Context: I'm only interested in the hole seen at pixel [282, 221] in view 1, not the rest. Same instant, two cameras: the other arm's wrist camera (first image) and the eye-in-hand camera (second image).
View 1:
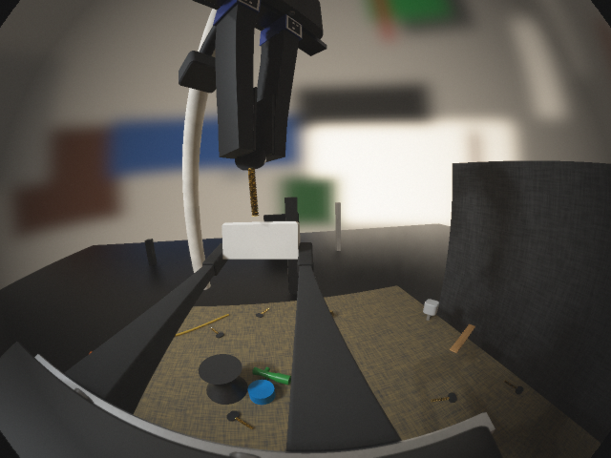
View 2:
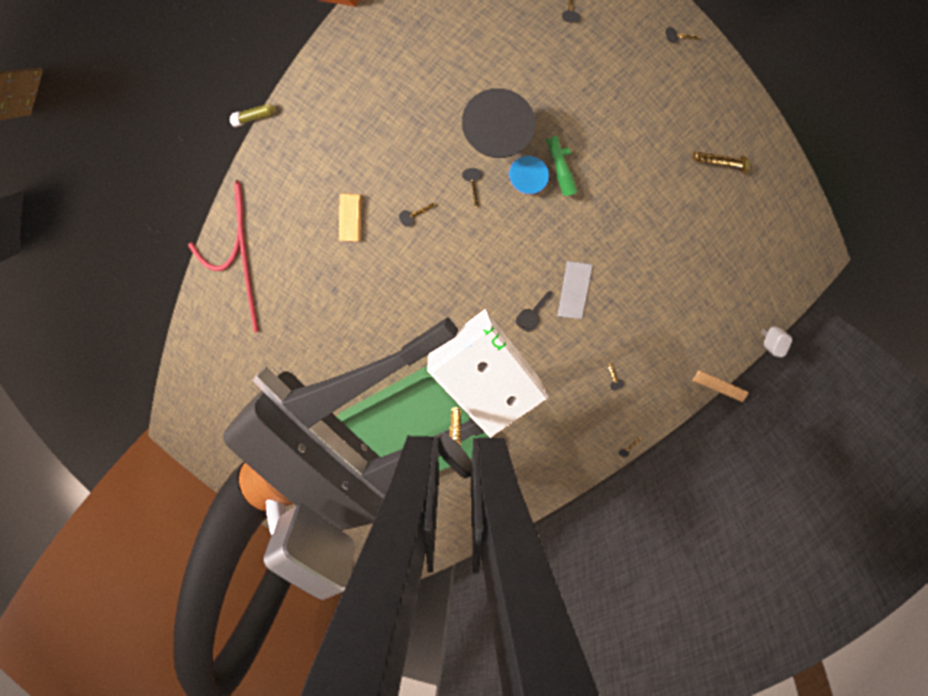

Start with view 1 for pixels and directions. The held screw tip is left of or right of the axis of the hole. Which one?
Left

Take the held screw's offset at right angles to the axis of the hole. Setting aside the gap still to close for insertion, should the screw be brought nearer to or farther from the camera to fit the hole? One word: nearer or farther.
farther

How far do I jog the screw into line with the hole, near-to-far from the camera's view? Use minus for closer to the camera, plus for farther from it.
+16.7 mm
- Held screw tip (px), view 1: (255, 216)
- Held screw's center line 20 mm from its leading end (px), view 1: (252, 178)
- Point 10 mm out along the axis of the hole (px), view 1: (282, 205)
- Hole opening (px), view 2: (512, 401)
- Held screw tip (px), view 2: (456, 411)
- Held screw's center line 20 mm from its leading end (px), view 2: (455, 437)
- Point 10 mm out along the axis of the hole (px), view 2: (516, 414)
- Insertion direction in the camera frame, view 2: [-0.05, -0.38, 0.92]
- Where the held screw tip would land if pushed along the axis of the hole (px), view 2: (456, 407)
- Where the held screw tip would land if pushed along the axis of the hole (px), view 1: (255, 221)

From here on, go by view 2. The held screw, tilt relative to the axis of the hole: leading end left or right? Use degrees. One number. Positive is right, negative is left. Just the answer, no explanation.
+2

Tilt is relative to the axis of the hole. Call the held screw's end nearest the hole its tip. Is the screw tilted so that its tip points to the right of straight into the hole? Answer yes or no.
yes
